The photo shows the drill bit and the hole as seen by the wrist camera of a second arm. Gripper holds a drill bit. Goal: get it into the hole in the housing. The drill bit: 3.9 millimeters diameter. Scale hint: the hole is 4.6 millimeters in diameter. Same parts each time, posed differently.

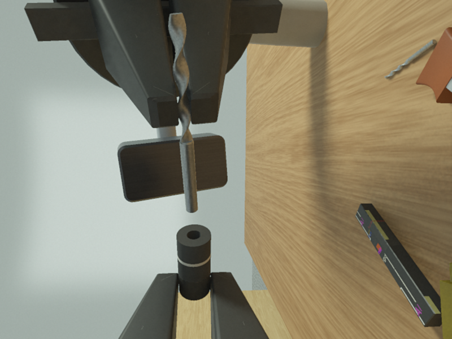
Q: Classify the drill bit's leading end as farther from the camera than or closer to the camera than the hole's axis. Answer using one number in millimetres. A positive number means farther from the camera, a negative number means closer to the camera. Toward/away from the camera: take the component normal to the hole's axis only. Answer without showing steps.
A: 3.9

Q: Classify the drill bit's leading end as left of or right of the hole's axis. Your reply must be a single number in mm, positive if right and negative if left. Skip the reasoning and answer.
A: -0.4

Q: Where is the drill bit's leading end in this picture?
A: [192, 209]

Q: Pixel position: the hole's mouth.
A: [193, 234]

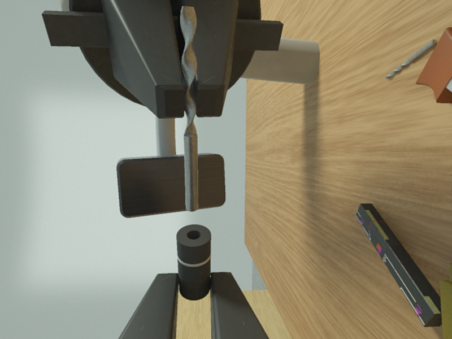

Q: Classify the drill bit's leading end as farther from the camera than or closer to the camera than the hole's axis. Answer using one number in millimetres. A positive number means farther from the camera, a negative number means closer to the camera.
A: 2.5

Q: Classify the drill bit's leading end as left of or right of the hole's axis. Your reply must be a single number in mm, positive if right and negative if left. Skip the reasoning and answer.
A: -0.4

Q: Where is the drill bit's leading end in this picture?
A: [192, 209]

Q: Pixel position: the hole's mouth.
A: [193, 234]

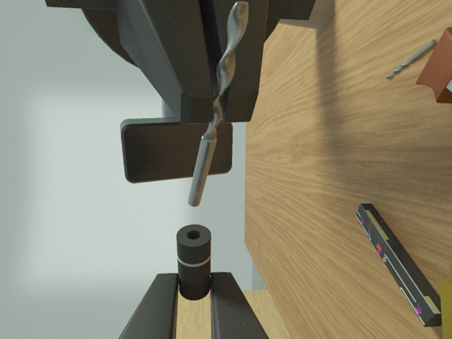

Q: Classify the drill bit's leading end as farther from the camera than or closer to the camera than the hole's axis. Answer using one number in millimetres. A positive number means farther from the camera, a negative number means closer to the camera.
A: 1.2

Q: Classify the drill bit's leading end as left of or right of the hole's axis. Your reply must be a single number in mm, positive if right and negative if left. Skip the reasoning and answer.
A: 0.1

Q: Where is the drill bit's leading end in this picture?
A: [193, 202]

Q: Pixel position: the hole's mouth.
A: [193, 234]

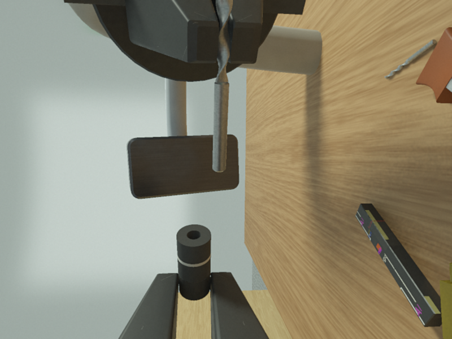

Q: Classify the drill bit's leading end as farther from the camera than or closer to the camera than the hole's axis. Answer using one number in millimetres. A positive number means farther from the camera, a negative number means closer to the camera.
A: 1.6

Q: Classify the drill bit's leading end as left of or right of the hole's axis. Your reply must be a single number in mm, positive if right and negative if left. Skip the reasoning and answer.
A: 7.7

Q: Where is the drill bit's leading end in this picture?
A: [219, 169]

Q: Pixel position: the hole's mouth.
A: [193, 234]

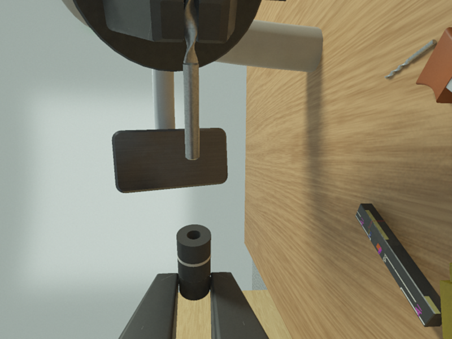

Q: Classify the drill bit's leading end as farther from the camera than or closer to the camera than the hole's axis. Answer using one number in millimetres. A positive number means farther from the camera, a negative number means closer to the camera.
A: 0.0

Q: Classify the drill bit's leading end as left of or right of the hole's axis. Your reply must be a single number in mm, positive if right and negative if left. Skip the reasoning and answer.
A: 0.0

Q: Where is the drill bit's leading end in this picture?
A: [192, 157]

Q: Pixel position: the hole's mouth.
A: [193, 234]
